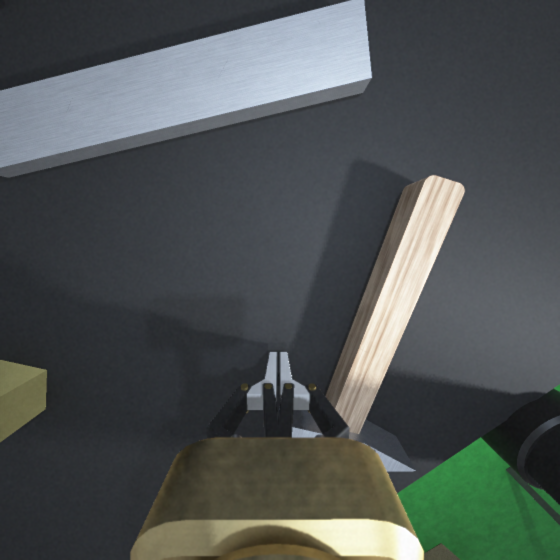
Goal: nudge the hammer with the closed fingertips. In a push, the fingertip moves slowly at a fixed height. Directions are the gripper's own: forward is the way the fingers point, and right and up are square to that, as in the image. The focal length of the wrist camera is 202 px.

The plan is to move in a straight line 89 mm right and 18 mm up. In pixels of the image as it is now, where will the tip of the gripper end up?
(384, 338)

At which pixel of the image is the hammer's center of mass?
(335, 424)

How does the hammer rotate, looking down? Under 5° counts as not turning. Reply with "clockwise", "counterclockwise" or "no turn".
clockwise

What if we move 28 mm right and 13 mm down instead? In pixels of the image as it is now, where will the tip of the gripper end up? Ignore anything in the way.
(310, 371)

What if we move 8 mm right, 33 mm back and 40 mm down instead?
(289, 433)

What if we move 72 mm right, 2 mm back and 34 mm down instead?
(360, 394)
